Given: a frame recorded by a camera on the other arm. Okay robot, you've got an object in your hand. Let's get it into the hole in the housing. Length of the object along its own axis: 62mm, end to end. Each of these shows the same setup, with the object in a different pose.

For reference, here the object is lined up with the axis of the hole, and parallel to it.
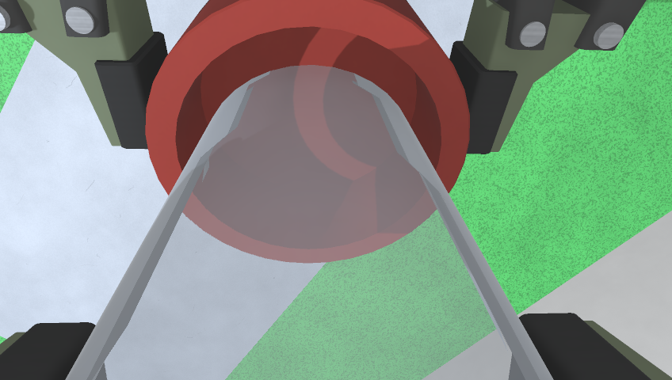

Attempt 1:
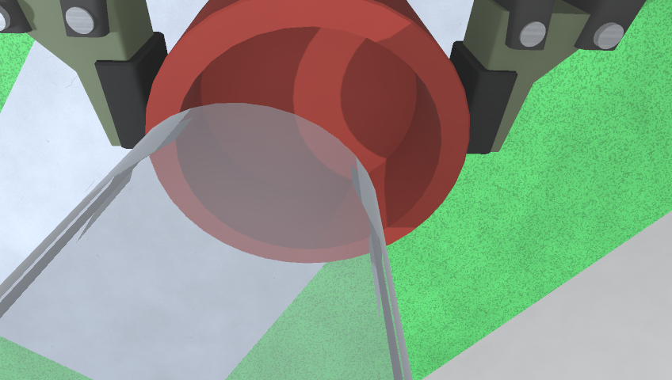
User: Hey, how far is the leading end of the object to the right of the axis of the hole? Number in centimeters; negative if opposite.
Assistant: -1.02
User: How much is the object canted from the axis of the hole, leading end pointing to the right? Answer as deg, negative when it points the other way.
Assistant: +5
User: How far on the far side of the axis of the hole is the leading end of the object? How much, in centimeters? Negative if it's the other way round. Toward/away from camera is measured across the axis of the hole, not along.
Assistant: -0.01
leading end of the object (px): (253, 215)

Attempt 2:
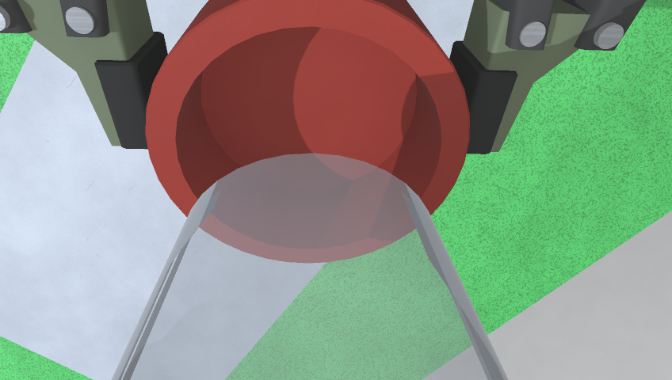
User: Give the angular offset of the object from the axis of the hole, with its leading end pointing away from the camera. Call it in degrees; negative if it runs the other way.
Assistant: 0
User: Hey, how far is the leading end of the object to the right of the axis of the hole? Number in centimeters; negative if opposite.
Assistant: -0.01
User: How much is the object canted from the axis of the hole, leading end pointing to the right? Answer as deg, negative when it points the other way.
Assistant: 0
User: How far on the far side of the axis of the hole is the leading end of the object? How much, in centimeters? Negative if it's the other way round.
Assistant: +0.45
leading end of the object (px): (310, 255)

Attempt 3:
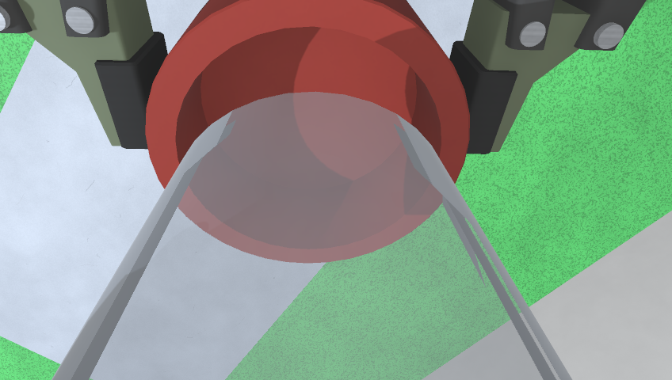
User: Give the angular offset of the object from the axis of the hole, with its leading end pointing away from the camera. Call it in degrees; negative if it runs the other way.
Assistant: 0
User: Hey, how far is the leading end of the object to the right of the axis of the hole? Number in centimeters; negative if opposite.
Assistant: +0.03
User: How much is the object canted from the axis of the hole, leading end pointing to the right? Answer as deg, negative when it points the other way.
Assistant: 0
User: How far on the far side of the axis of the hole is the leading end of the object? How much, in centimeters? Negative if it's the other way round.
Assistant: -0.48
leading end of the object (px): (312, 215)

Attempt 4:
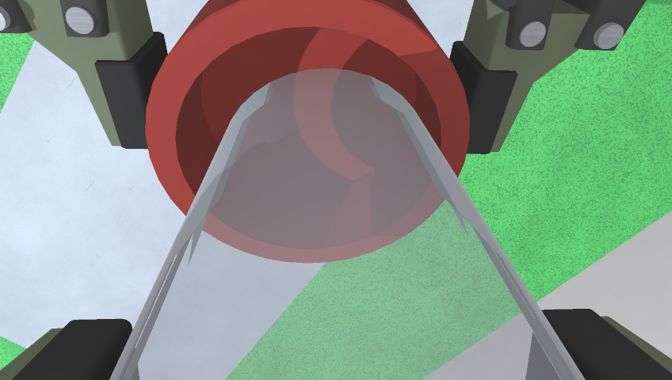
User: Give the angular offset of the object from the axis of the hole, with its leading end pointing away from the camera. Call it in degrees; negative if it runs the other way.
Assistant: 0
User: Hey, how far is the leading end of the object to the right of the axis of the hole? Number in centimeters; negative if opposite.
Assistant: +0.33
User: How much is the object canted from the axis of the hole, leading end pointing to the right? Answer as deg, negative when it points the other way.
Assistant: 0
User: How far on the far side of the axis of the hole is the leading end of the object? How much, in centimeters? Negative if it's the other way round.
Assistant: +0.12
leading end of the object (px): (325, 166)

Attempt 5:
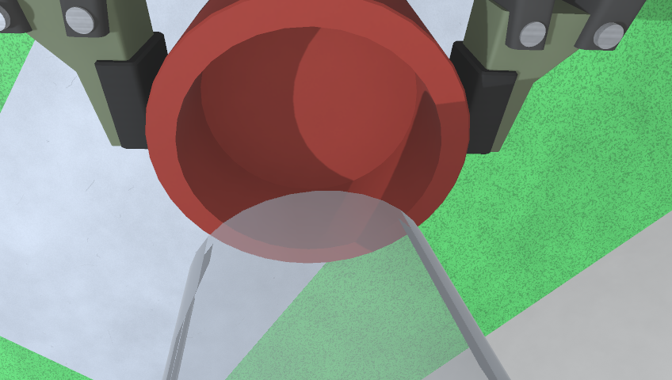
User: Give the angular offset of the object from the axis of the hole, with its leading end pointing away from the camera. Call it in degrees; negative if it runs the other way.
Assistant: 0
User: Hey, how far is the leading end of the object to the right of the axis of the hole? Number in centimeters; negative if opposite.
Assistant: +0.03
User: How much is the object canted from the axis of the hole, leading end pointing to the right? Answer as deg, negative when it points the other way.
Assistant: -7
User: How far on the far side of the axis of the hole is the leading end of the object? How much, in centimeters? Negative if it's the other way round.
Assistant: +1.05
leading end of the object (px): (312, 283)

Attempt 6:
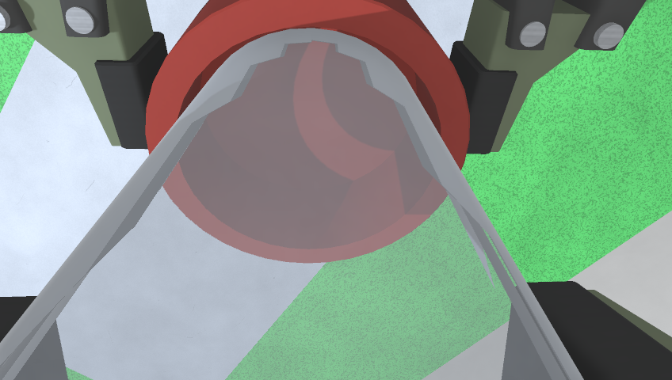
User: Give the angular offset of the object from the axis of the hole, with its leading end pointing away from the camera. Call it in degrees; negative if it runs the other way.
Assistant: 0
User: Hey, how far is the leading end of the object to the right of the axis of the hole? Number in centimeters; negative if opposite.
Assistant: +0.01
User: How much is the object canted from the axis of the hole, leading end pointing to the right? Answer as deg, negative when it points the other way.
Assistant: +2
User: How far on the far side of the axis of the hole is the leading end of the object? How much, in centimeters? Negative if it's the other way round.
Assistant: -0.65
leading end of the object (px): (310, 140)
